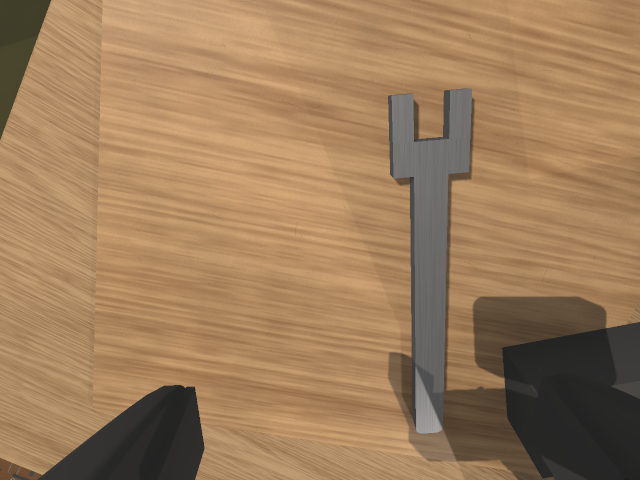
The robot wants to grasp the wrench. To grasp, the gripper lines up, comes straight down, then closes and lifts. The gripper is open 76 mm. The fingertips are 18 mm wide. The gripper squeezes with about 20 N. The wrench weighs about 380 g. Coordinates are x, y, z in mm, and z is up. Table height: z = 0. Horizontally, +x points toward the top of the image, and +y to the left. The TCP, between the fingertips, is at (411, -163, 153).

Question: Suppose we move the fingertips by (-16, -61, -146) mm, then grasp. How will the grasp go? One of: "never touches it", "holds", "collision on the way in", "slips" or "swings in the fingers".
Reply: holds

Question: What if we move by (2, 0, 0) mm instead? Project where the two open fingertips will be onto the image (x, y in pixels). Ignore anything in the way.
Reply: (199, 410) and (536, 400)

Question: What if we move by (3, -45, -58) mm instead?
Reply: (367, 289) and (578, 283)

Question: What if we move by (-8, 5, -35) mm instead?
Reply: (215, 353) and (457, 346)

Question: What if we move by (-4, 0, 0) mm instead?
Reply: (202, 432) and (531, 421)
